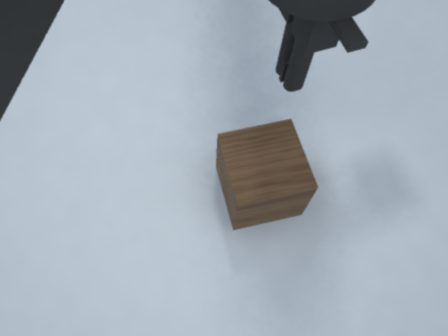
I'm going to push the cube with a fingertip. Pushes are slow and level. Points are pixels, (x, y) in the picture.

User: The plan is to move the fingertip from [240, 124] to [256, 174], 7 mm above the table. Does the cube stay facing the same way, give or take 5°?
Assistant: Yes.

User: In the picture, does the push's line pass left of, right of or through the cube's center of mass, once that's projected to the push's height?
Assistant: Through it

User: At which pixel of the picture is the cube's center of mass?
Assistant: [261, 176]

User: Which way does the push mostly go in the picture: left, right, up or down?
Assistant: down
